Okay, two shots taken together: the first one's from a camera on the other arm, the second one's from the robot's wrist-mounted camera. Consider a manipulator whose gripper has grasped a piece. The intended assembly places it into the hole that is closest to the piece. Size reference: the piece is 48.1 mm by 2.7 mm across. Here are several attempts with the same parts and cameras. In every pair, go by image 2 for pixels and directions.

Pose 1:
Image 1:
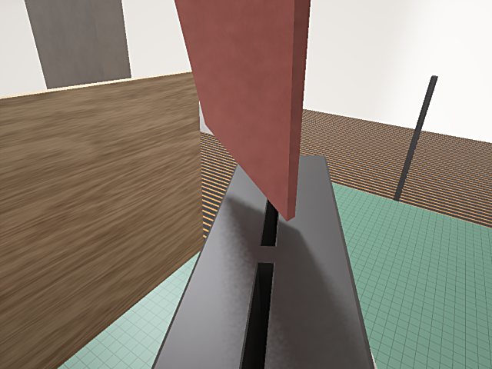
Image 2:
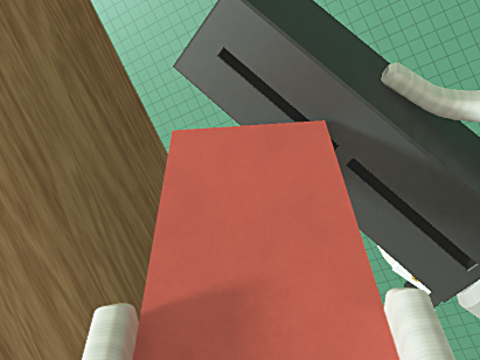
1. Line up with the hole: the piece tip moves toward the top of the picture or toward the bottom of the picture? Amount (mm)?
Up, 7 mm

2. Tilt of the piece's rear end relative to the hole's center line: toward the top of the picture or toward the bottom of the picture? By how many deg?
Down, 13 degrees

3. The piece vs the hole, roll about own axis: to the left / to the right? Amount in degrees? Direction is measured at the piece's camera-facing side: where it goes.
Left, 38 degrees

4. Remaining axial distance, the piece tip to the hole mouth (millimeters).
10 mm

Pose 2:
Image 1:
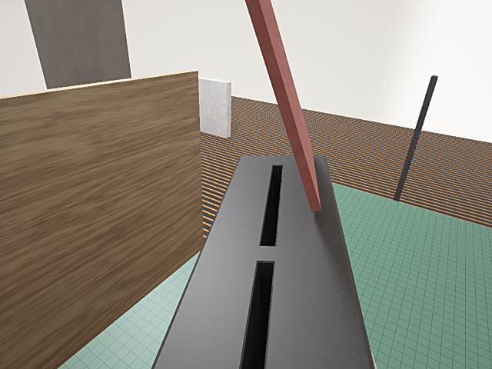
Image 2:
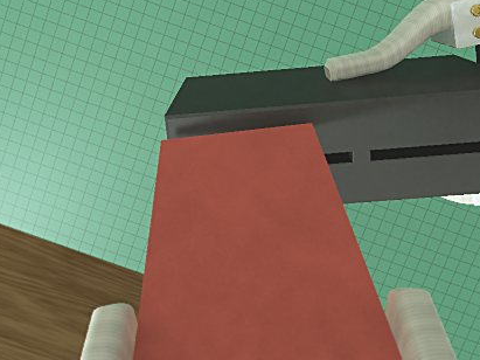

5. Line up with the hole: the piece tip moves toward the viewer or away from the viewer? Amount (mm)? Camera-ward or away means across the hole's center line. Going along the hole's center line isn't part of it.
Away, 12 mm

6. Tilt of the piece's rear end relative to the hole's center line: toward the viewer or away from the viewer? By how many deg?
Away, 16 degrees

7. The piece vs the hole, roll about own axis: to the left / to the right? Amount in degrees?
Left, 1 degree

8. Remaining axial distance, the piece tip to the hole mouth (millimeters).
3 mm

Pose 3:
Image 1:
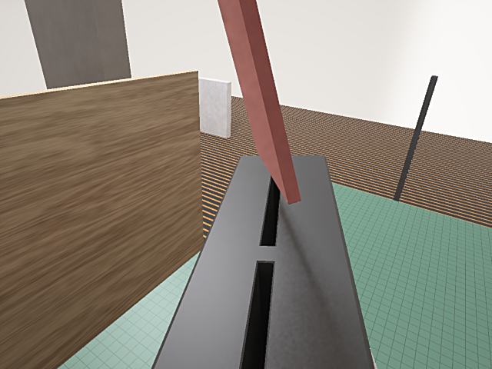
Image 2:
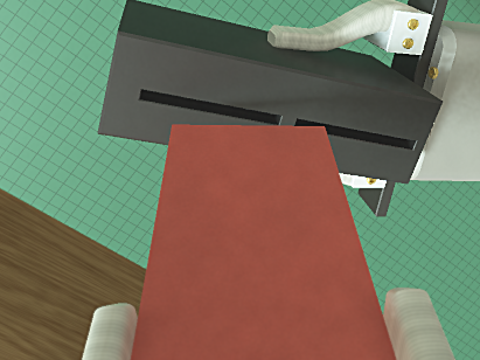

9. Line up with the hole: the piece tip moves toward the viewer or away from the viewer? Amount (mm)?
Toward, 5 mm

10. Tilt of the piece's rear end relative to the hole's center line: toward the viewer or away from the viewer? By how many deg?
Away, 7 degrees

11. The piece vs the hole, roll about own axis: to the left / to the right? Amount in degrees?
Left, 15 degrees

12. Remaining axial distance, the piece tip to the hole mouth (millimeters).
14 mm
